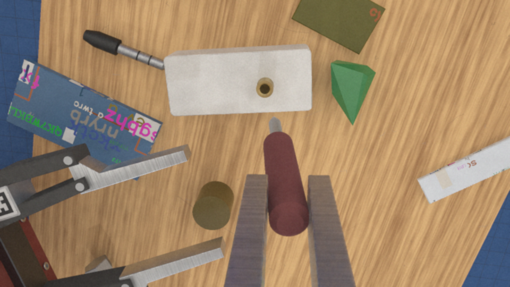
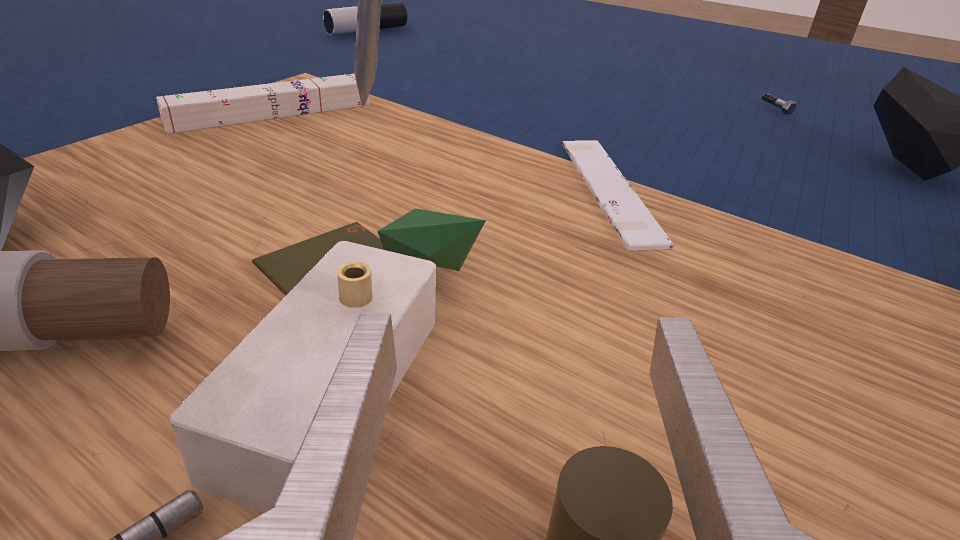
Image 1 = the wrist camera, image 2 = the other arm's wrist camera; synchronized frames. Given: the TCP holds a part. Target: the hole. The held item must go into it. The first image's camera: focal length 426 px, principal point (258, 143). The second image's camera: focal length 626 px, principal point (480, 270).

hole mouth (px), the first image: (264, 89)
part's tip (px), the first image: (273, 117)
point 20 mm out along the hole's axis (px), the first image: (263, 98)
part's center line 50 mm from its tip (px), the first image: (281, 169)
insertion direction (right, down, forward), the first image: [0.05, -0.34, 0.94]
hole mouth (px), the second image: (354, 271)
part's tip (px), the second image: (363, 105)
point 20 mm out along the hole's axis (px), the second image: (349, 209)
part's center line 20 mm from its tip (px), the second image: (368, 20)
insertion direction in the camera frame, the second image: [-0.06, 0.81, 0.58]
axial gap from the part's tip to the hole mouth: 46.7 mm
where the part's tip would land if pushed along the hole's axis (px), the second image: (371, 262)
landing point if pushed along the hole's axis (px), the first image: (275, 93)
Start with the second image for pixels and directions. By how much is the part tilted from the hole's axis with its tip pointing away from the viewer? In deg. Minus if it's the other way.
-1
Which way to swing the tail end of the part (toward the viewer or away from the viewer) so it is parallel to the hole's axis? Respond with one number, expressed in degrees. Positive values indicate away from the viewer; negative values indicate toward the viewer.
-1
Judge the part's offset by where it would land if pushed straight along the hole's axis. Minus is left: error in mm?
4.9 mm
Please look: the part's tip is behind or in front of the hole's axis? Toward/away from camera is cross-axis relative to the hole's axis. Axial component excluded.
behind
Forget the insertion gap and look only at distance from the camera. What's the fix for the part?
Move it toward the camera.
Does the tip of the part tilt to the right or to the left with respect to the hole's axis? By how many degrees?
left, 6 deg
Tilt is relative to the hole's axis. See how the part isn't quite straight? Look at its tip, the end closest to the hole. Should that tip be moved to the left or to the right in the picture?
Right
